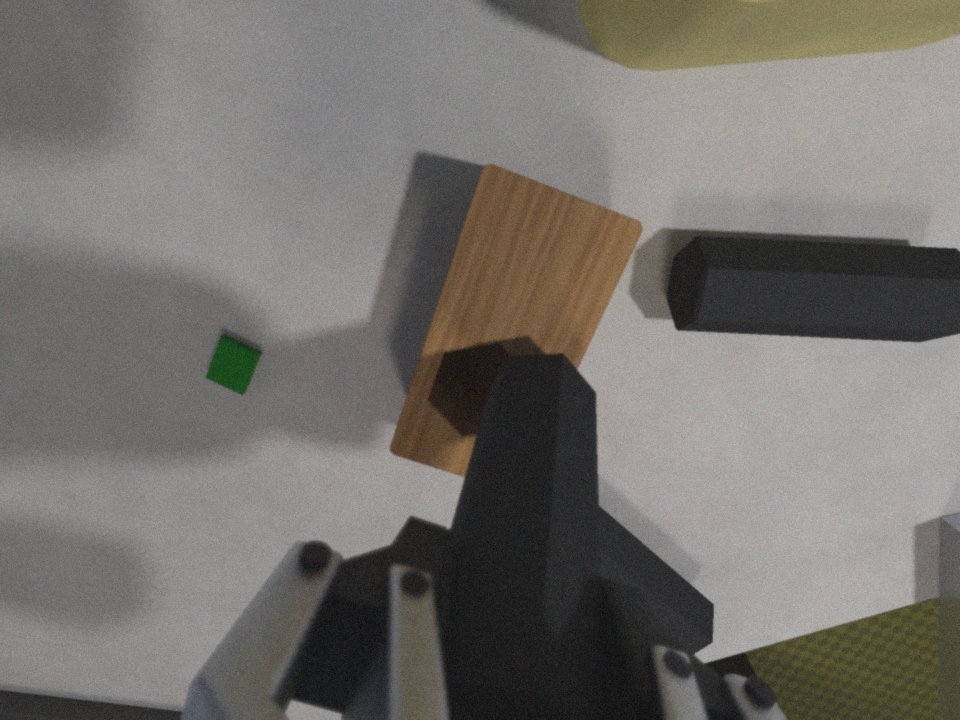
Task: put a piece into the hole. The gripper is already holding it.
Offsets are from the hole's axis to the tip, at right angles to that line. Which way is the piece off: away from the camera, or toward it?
toward
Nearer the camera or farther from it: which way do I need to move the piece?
Farther from it.
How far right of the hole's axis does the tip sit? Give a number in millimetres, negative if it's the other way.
19.4
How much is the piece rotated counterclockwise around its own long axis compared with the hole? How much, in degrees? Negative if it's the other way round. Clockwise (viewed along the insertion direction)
-1
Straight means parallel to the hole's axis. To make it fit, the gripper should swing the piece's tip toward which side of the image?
Left
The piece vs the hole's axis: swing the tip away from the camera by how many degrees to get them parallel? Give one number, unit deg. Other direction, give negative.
12
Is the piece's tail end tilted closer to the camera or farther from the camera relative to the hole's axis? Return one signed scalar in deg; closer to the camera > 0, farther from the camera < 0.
-12
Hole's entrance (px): [480, 391]
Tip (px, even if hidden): [540, 391]
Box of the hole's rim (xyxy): [429, 344, 531, 435]
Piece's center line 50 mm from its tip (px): [522, 524]
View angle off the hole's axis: 25°
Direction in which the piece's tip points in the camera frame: [0.18, -0.55, 0.81]
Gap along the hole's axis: 8.9 mm
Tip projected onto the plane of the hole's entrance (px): [537, 380]
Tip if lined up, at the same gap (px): [479, 403]
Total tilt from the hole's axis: 16°
